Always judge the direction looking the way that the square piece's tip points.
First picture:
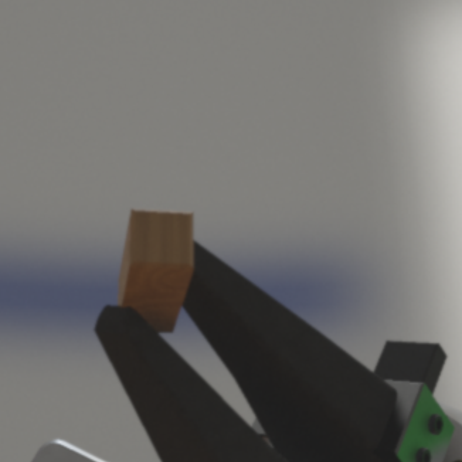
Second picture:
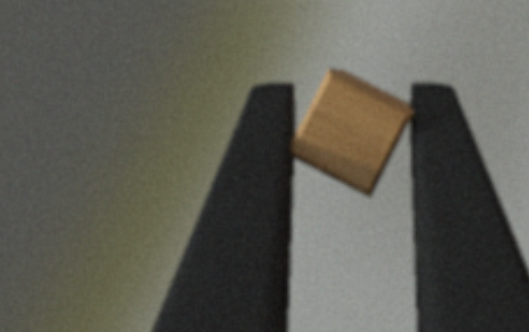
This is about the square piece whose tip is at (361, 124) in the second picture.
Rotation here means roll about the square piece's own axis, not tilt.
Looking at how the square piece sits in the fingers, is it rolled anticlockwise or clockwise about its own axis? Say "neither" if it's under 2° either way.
Clockwise
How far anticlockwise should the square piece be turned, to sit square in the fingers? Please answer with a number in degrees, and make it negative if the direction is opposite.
+27
